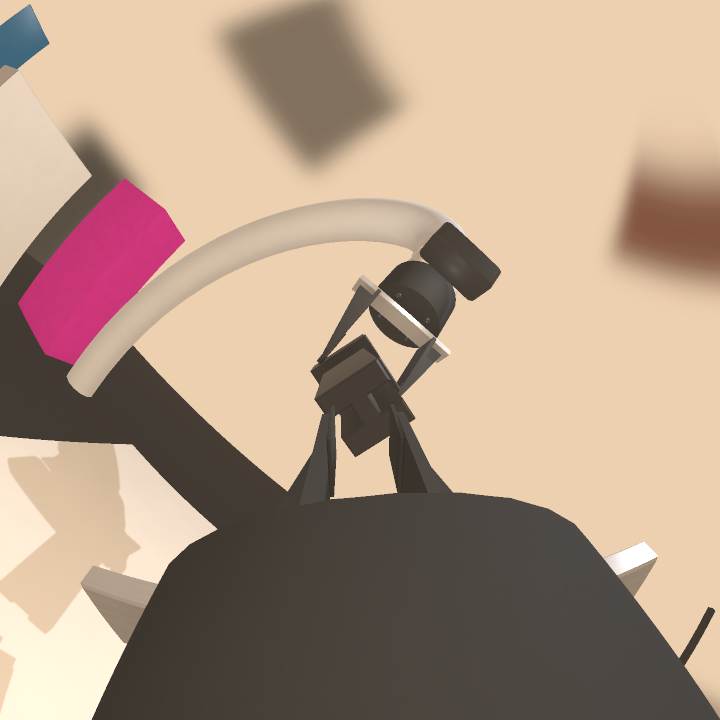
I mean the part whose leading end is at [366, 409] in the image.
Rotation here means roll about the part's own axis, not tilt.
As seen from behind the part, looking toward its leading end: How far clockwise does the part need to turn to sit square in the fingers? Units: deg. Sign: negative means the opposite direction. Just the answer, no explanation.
+16

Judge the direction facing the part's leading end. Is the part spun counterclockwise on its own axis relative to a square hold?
No

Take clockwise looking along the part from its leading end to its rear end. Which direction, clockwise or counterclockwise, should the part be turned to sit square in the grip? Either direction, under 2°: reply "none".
Counterclockwise

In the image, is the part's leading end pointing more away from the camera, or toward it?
Toward
